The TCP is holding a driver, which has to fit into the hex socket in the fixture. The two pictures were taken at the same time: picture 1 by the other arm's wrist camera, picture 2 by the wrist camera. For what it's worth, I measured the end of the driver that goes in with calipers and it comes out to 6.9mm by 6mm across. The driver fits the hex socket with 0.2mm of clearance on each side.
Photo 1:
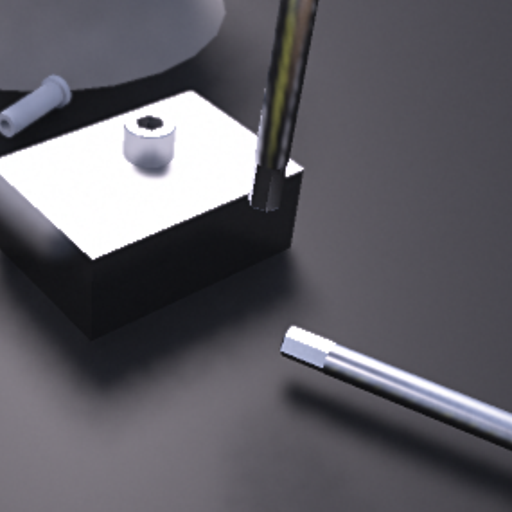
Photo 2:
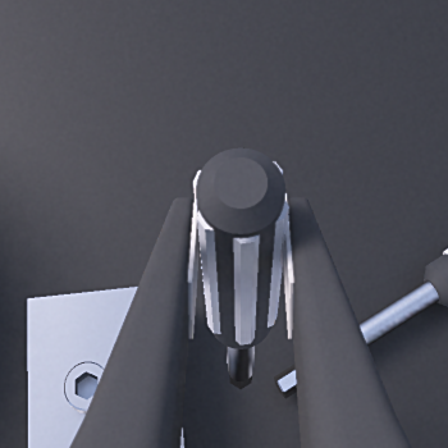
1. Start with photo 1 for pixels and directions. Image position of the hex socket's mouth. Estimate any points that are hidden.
(150,122)
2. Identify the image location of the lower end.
(263,204)
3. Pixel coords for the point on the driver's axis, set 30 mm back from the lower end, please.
(287,66)
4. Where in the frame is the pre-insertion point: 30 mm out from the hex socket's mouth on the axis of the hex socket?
(156,1)
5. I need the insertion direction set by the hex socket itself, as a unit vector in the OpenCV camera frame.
[-0.04, 0.77, 0.64]
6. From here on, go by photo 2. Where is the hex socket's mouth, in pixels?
(86,385)
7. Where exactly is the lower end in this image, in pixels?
(240,376)
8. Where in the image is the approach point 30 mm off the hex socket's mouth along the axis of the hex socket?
(76,369)
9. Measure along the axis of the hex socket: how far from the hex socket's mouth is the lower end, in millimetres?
3.6 mm
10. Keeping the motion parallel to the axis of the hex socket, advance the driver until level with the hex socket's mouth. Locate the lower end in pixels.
(240,378)
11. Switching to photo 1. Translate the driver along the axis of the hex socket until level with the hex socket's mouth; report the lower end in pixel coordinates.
(261,218)
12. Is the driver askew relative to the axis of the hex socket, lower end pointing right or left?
Left
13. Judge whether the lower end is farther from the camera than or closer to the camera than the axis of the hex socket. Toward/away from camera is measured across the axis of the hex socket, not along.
Closer
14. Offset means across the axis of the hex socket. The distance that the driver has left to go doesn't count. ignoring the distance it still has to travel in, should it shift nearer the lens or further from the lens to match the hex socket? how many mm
further from the lens, 32.9 mm
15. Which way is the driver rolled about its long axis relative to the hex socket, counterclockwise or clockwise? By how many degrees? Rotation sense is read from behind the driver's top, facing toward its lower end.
Clockwise, 7 degrees
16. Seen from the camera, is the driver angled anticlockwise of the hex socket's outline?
No
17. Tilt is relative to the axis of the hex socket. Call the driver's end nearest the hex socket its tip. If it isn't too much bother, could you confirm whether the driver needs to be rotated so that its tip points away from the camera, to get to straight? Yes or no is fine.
Yes
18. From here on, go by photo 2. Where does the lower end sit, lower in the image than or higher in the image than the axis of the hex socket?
Higher
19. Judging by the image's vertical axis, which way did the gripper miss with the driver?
Up
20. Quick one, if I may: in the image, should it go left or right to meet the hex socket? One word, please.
left
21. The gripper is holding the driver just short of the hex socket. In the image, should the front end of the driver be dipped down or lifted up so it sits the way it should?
up
